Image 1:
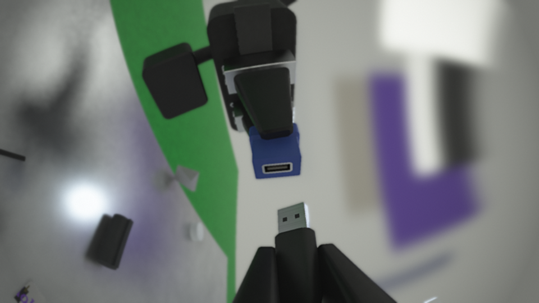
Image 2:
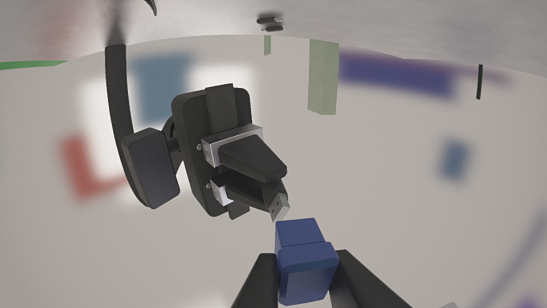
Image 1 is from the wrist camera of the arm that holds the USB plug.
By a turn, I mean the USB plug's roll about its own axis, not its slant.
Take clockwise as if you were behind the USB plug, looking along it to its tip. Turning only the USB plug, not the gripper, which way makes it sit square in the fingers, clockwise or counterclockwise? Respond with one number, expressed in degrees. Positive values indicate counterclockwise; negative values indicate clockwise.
-30
